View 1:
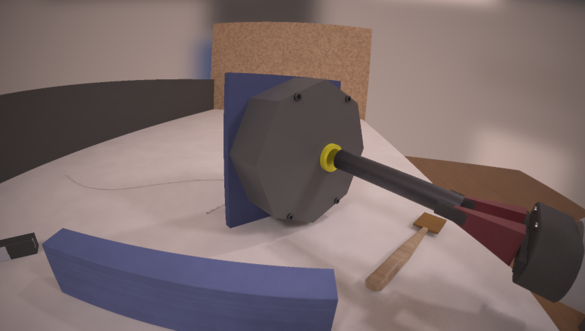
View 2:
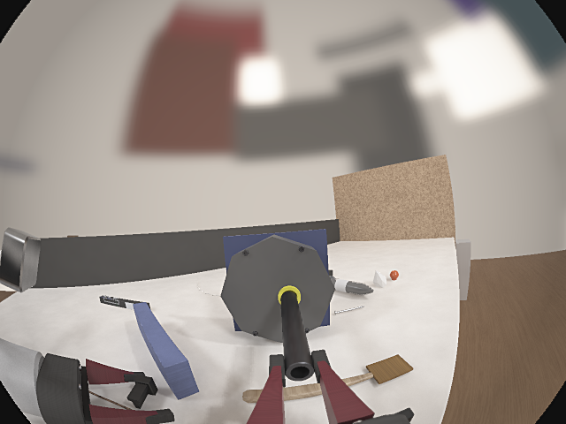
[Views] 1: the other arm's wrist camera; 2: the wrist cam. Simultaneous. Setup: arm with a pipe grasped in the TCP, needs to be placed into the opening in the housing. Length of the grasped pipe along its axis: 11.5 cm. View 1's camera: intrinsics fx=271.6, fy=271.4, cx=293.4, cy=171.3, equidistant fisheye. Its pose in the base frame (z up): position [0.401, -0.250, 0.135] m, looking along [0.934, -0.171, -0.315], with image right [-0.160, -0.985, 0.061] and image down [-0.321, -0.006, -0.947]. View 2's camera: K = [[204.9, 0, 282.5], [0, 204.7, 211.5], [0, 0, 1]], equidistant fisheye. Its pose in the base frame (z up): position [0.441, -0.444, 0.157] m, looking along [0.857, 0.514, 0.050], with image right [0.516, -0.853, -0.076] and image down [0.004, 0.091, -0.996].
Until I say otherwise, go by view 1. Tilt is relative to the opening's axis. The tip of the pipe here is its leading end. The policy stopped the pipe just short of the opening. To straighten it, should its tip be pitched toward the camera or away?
Its tip should be pitched away from the camera.

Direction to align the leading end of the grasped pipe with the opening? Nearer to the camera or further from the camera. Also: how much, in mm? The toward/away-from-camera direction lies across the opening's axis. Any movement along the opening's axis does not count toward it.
Further, 1.4 mm

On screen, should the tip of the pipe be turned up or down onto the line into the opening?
down

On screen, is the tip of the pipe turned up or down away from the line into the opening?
up
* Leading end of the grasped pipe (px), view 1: (339, 158)
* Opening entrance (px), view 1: (333, 158)
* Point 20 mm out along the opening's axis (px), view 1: (350, 163)
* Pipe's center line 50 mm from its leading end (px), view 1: (387, 177)
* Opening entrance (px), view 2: (289, 297)
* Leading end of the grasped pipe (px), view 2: (288, 298)
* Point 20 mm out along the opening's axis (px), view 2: (289, 304)
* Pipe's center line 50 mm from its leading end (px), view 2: (292, 321)
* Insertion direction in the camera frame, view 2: [0.00, 0.05, 1.00]
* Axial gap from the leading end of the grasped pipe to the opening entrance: 8.5 mm
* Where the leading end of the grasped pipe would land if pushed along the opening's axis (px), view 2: (288, 296)
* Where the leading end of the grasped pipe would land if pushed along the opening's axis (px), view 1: (332, 156)

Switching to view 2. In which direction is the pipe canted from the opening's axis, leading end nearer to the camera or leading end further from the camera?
Nearer

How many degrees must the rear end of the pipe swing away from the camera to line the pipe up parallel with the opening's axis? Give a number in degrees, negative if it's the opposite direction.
-3
